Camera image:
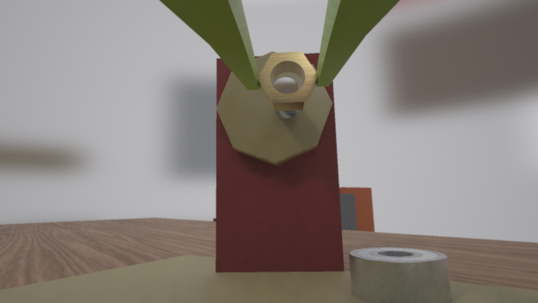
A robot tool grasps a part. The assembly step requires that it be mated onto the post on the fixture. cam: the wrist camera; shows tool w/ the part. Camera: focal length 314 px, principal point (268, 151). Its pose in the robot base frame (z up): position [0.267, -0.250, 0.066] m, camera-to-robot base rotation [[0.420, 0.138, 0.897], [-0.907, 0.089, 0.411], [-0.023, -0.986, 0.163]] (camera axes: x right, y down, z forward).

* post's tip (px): (285, 89)
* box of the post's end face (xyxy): [272, 77, 298, 102]
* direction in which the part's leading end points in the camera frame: [0.07, 0.16, 0.98]
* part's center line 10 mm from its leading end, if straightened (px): (287, 80)
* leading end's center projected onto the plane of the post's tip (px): (288, 94)

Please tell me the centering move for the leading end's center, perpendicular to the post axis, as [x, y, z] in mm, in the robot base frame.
[-0.5, 1.3, 2.5]

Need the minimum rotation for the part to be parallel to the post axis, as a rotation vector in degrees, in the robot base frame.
[0, 0, 0]

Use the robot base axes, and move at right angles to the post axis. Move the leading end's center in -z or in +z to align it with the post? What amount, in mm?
+z, 2.5 mm

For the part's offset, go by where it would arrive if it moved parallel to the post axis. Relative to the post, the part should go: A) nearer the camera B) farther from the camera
B

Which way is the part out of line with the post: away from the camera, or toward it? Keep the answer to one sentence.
It is out of line toward the camera.

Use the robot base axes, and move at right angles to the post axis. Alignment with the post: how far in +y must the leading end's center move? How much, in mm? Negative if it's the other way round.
1.3
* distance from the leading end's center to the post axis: 2.9 mm
